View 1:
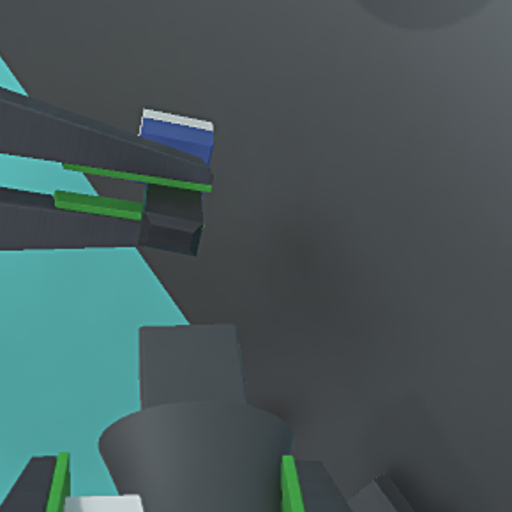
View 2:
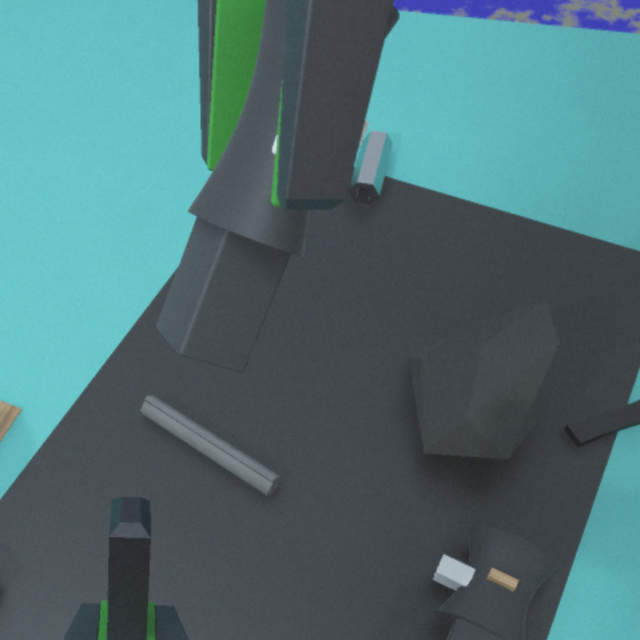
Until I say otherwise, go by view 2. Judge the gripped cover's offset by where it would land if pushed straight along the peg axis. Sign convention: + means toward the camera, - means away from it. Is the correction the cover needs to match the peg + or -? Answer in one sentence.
The correction is +.
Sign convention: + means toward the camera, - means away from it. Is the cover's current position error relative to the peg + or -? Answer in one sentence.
The error is -.
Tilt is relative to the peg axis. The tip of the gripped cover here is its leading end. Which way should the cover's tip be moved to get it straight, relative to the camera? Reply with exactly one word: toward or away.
away
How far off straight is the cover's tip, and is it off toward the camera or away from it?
8°, toward the camera
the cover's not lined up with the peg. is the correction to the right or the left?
to the left
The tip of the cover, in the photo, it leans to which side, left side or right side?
left
